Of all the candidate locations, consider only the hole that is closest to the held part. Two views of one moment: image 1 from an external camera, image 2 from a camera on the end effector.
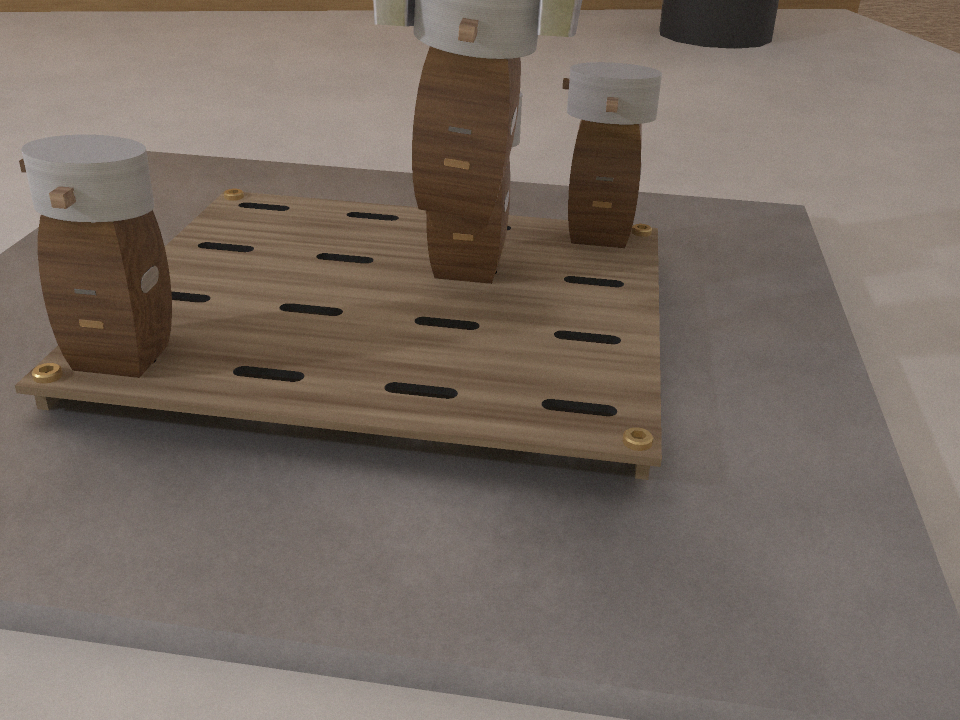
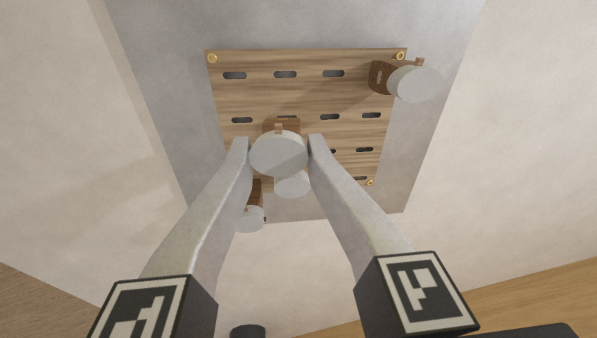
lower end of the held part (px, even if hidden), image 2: [285, 126]
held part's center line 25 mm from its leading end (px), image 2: [283, 135]
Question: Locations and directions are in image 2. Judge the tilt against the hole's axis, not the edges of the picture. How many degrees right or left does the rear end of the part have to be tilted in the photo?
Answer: 4° right.
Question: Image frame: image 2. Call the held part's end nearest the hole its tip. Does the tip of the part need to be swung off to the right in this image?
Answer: No.
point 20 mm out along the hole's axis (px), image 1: [448, 257]
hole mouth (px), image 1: [446, 323]
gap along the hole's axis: 30.0 mm
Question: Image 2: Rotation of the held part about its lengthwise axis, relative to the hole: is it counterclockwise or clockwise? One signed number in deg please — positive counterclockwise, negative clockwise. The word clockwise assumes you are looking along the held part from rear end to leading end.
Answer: 0
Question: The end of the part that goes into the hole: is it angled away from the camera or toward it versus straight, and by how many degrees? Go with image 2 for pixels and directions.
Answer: Away from the camera, 9°
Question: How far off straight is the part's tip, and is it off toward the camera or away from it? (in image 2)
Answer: 9°, away from the camera
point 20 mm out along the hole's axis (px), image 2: [288, 126]
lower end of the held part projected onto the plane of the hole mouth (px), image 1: [454, 330]
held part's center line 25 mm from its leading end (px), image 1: [465, 140]
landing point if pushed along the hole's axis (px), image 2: [283, 114]
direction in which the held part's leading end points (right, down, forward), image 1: [-0.10, 0.77, 0.63]
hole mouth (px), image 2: [286, 118]
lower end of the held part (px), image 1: [456, 228]
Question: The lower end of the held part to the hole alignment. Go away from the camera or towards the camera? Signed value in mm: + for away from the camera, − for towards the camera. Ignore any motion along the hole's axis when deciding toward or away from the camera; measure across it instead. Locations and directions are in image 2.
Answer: +4.1
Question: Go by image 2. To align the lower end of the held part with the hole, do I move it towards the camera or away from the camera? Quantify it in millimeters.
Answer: 4.1 mm away
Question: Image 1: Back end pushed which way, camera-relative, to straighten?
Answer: Away from the camera.
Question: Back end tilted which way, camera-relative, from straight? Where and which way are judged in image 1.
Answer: Toward the camera.
